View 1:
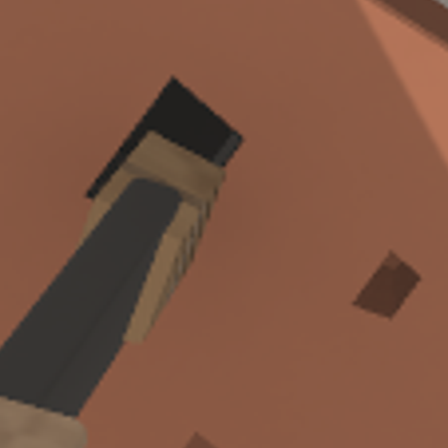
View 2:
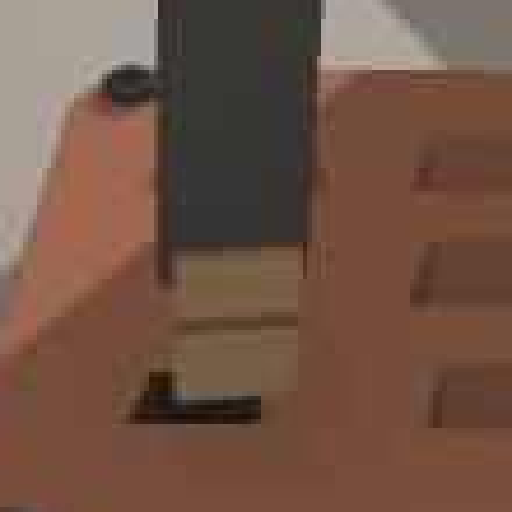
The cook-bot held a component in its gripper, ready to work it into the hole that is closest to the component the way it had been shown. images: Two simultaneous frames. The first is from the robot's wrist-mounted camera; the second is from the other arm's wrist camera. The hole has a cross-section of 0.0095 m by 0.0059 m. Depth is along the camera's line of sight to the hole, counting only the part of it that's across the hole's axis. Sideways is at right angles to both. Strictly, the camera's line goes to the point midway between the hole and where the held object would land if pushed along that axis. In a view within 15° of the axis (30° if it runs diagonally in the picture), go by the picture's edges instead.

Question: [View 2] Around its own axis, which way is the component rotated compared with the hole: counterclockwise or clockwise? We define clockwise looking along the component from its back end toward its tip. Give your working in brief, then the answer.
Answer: Across its tip, its midline runs from (176, 381) to (279, 372)
Matched to the hole, that would run from (176, 373) to (280, 380)
So it's rolled about 15° counterclockwise
Answer: Counterclockwise
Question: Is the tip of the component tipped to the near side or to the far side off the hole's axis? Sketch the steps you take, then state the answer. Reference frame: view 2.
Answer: If it were straight, the component would be seen about 53° from end-on
It's seen about 50° from end-on
Its back end leans 53 - 50 = 3° to the near side, so its tip points to the far side
Answer: Far side
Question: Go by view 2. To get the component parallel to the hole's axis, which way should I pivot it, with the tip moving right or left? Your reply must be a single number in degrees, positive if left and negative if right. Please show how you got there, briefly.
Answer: Tip at (228, 377)
30 mm back along its center line: (239, 31)
If it were straight, that would be at (198, 17)
The difference has a component of 39.4 px right
At about 15.32 px/mm, that's 39.4 / 15.32 = 2.6 mm
Its back end leans asin(2.6 / 30) = 5° that way, so its tip points left
Answer: -5
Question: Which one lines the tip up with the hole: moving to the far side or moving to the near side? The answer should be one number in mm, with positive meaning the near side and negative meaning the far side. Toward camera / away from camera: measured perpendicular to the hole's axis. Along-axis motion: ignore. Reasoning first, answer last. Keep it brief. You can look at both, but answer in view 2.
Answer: View 2: tip at (228, 377), hole at (200, 396)
View 1: tip at (171, 199), hole at (170, 160)
Let g be the gap along the axis, d the offset away from view 2's camera, and s the offset to the right in view 2
s ≈ 2.2 mm
In view 2 it looks 1.3 mm out along the axis: 0.79 g + 0.61 d - 0.01 s = 1.3
In view 1 it looks 1.3 mm across the axis (right is positive): 1.0 d = 1.3
Solving: g = 0.7 mm, d = 1.3 mm
Answer: +1.3
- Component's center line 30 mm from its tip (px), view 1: (24, 409)
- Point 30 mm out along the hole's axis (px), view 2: (165, 37)
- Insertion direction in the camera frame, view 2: [-0.04, 0.80, 0.60]
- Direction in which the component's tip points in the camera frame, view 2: [-0.14, 0.76, 0.63]
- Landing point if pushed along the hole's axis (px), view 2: (229, 383)
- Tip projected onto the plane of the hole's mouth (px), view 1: (173, 196)
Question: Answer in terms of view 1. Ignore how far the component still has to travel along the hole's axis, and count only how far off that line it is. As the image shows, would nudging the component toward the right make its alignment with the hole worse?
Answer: Yes
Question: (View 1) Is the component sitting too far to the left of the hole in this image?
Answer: No
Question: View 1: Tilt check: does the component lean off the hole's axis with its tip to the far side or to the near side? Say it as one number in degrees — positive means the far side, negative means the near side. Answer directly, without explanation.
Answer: -5
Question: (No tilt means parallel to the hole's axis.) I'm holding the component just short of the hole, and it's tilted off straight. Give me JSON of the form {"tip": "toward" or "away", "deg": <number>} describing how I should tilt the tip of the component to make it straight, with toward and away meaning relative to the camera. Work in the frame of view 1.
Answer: {"tip": "away", "deg": 5}
